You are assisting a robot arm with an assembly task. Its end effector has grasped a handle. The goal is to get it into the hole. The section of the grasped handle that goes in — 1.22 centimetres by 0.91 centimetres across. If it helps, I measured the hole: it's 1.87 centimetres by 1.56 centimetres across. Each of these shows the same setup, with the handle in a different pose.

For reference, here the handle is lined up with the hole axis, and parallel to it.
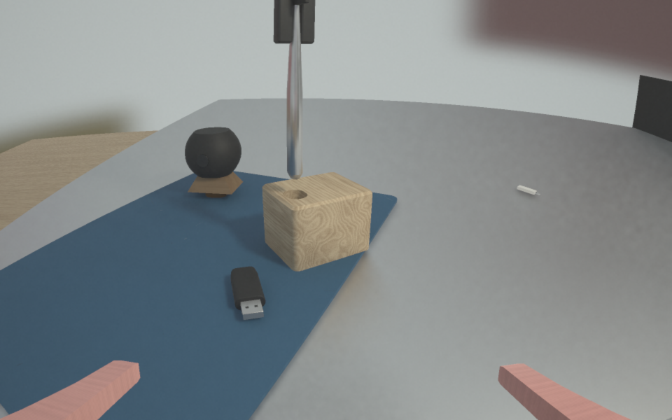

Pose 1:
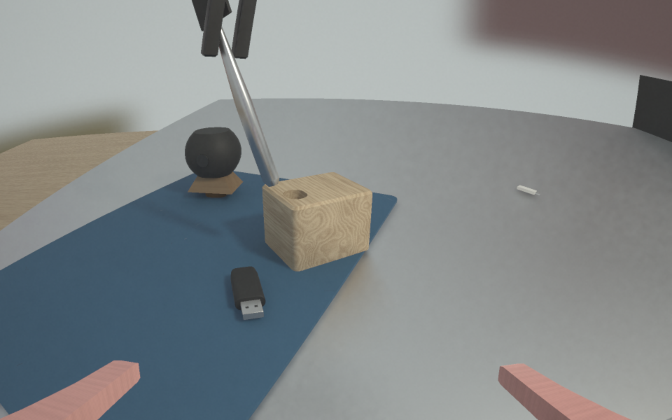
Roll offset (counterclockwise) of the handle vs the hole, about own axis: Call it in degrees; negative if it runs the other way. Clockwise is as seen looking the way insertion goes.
25.0
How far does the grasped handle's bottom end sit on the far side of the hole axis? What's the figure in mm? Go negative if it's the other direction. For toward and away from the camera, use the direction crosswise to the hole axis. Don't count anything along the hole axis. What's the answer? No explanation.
-8.0
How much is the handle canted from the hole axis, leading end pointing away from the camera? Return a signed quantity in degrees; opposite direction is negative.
-7.9
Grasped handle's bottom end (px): [273, 185]
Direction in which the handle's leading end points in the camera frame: [0.31, 0.91, 0.29]
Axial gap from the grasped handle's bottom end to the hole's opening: 9.9 mm

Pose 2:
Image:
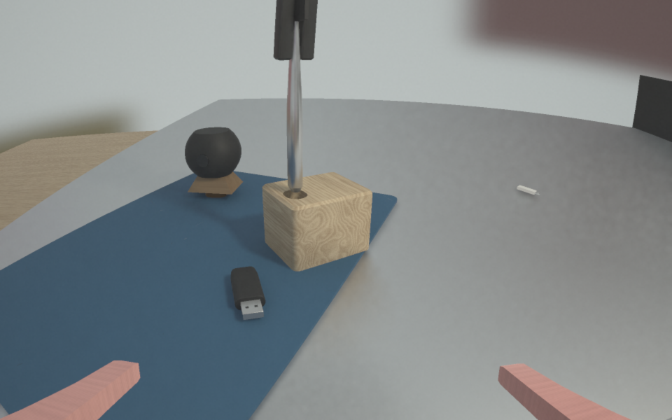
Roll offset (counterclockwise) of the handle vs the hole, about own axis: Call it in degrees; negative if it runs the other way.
0.0
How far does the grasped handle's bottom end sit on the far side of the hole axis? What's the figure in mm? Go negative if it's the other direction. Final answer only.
2.8
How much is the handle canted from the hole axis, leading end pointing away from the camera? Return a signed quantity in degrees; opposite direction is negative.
0.4
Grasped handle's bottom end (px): [295, 190]
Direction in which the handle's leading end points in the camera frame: [-0.02, 0.92, 0.39]
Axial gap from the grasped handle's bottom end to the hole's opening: 1.5 mm

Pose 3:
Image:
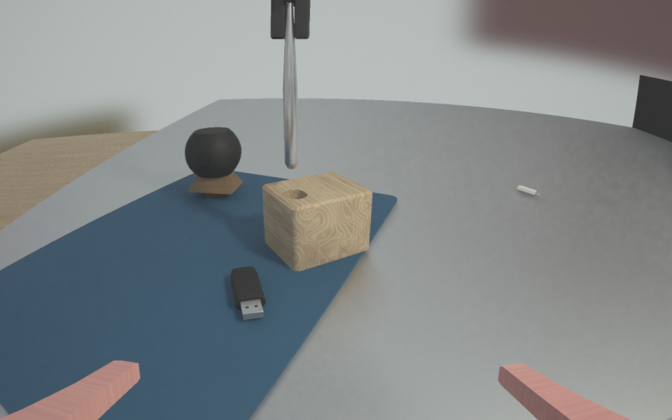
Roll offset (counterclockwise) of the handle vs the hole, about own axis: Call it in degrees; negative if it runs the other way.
-42.2
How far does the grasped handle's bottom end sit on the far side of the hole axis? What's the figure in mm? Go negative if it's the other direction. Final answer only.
10.5
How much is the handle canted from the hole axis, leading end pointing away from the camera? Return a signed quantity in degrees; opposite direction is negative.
-3.6
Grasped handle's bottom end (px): [292, 167]
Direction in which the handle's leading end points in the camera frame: [0.00, 0.94, 0.33]
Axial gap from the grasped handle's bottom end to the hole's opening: 15.8 mm

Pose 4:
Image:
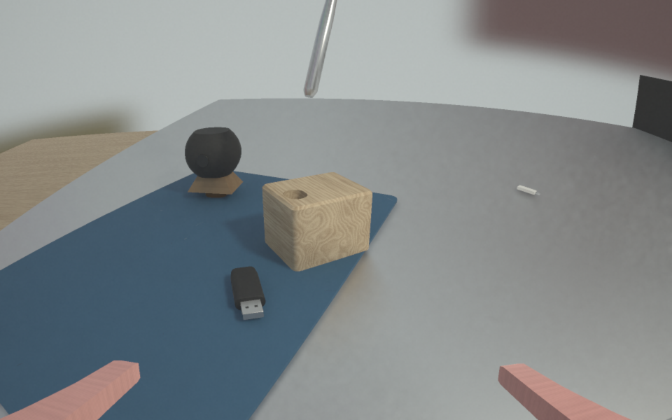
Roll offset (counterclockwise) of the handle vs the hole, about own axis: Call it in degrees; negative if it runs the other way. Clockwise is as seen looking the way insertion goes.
-18.5
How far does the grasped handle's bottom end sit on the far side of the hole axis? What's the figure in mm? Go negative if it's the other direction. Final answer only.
12.0
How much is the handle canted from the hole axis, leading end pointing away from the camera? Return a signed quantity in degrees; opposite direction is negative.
-18.6
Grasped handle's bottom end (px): [309, 96]
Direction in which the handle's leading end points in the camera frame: [-0.20, 0.98, 0.06]
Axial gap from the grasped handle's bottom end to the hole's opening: 65.9 mm

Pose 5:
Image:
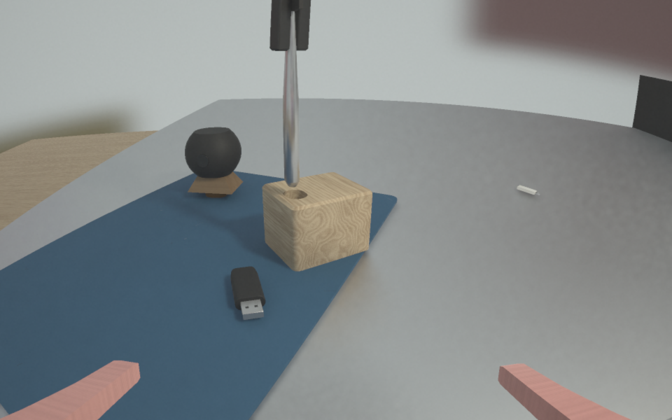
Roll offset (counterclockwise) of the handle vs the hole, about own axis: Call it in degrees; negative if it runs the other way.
-4.0
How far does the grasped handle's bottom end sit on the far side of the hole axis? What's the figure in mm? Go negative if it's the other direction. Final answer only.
-2.7
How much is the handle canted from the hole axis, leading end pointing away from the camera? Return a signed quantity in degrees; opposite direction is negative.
0.5
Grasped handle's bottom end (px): [292, 185]
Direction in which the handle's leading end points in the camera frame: [-0.02, 0.92, 0.40]
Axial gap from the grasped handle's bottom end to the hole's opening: 7.4 mm

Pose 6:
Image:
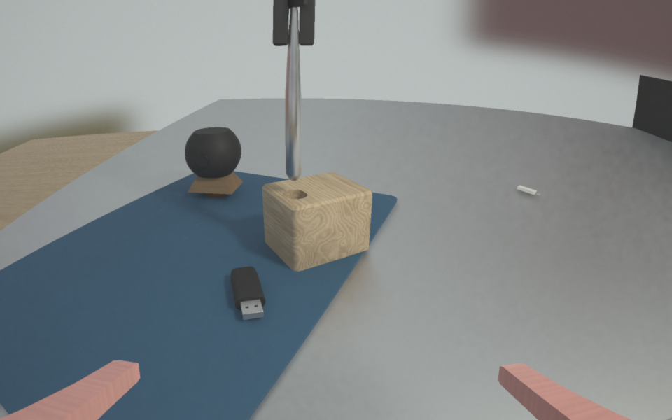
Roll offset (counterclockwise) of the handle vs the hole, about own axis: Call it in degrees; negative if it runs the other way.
0.0
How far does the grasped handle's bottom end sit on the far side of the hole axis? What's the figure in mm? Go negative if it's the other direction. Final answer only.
1.8
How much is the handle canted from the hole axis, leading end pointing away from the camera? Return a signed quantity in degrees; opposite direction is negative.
0.0
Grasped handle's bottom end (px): [293, 178]
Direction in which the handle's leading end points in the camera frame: [-0.02, 0.92, 0.39]
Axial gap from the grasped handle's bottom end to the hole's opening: 10.6 mm
